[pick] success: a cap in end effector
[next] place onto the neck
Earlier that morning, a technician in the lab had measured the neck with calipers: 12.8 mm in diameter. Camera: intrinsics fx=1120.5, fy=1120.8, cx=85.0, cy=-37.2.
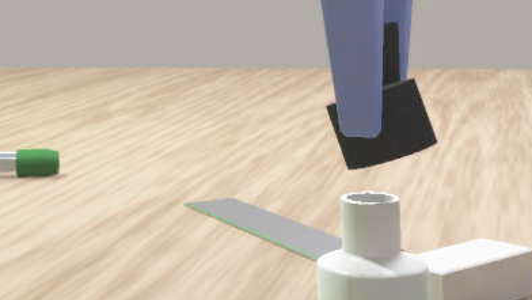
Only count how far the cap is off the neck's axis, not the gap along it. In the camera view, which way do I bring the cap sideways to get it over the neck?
To the left
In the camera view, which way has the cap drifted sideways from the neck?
To the right
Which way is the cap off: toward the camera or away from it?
Toward the camera, 8.1 mm.
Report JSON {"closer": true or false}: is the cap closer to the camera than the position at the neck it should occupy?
{"closer": true}
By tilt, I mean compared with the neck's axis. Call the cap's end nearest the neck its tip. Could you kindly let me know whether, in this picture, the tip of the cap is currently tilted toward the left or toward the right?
The tip is tilted toward the right.
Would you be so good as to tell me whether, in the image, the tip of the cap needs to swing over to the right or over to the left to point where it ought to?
It needs to swing 18° over to the left.
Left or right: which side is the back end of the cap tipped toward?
Left
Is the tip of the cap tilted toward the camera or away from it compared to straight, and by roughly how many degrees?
Toward the camera, 3°
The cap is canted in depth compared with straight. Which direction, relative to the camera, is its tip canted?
Toward the camera
